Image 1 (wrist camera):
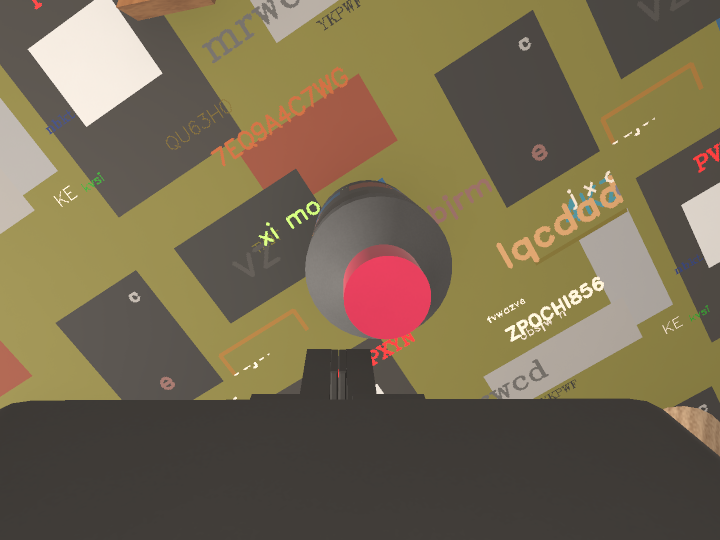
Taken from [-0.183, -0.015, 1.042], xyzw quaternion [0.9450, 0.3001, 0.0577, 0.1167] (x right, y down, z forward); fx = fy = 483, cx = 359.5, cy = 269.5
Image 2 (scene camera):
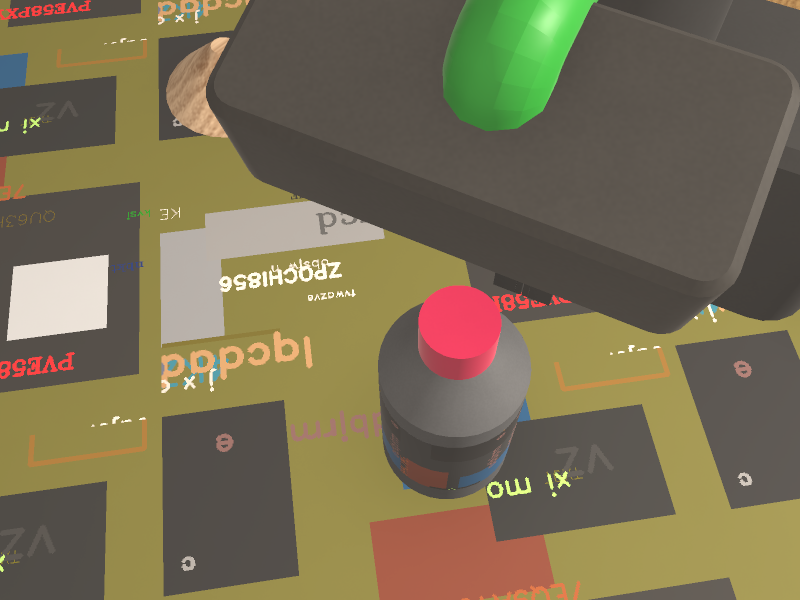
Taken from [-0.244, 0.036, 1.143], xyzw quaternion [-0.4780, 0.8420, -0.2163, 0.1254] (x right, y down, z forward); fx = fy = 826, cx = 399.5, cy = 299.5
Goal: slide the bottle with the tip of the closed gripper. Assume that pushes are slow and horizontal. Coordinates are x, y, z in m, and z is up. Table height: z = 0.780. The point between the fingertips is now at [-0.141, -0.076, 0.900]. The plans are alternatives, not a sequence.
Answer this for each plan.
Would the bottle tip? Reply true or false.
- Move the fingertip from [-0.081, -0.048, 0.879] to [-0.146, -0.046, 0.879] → true
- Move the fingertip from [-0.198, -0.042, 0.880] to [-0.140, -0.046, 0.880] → true
